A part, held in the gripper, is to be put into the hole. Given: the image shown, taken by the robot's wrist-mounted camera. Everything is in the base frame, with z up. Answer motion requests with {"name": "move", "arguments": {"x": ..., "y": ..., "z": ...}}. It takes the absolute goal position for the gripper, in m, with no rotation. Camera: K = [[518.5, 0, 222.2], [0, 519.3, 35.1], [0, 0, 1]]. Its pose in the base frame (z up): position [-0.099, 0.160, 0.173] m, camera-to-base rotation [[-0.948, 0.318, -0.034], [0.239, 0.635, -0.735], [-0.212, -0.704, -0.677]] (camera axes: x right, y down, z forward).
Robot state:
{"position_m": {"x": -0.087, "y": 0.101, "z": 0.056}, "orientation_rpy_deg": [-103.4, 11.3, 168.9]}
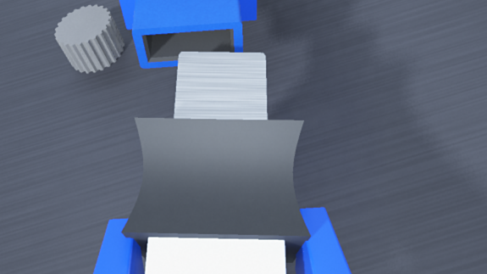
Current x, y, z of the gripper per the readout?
{"x": -0.087, "y": 0.101, "z": 0.056}
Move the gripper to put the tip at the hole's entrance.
{"name": "move", "arguments": {"x": -0.079, "y": 0.090, "z": 0.055}}
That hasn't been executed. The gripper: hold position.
{"name": "move", "arguments": {"x": -0.087, "y": 0.101, "z": 0.056}}
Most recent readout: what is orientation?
[-103.4, 11.3, 168.9]
